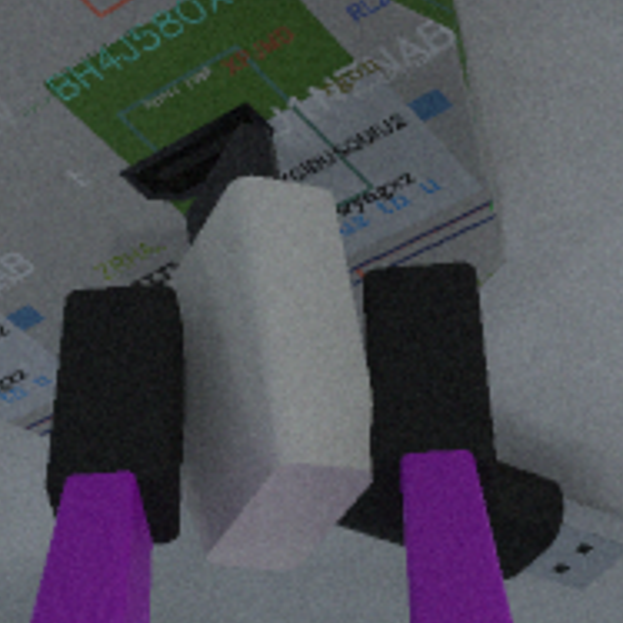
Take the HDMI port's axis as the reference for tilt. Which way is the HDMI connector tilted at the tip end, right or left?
Left

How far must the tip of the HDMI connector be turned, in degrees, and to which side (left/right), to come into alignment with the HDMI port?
10 degrees, right

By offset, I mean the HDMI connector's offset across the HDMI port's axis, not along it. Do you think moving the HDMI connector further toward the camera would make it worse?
Yes

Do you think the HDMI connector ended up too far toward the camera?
Yes

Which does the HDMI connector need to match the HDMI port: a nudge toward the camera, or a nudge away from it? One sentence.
It needs a nudge away from the camera.

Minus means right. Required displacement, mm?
3.0 mm

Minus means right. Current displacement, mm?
-3.0 mm

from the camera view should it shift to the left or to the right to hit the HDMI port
to the left

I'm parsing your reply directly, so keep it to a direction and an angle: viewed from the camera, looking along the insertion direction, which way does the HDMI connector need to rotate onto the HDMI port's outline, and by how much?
clockwise 29°

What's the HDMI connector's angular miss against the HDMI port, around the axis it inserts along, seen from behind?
29 degrees counterclockwise

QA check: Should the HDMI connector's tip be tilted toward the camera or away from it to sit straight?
The tip should be tilted 6° away from the camera.

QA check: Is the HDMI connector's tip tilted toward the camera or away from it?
The tip is tilted 6° toward the camera.

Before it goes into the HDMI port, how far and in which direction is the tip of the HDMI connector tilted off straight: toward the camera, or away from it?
6° toward the camera
